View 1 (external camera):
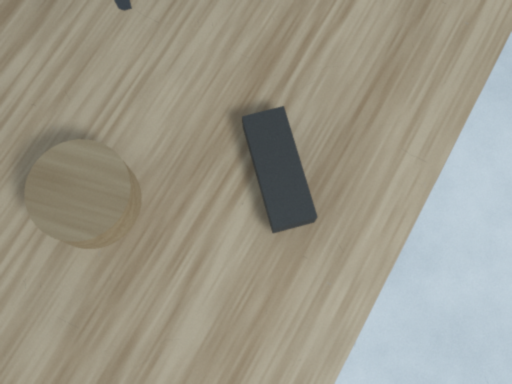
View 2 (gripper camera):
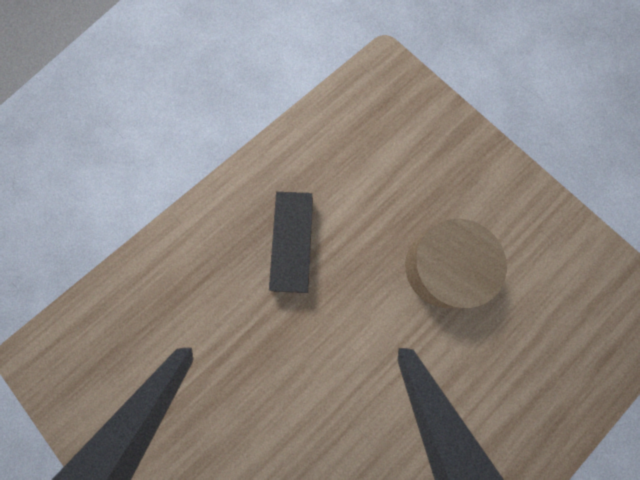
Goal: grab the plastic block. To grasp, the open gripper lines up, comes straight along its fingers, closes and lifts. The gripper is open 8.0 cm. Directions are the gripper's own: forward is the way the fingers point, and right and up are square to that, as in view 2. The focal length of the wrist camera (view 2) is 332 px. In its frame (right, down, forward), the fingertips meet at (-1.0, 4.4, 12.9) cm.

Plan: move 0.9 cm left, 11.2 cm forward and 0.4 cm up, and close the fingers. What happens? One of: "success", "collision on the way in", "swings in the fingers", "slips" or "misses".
success

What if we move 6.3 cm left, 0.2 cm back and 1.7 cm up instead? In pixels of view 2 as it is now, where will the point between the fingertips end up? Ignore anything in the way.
(122, 317)

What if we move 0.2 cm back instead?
(294, 356)

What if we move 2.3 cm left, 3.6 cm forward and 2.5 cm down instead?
(256, 350)

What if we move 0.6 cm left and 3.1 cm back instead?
(266, 419)

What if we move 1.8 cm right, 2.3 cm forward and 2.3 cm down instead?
(337, 362)

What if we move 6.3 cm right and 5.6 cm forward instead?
(417, 289)

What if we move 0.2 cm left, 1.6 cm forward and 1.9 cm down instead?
(295, 366)

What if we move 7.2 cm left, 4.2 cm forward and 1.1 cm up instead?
(157, 281)
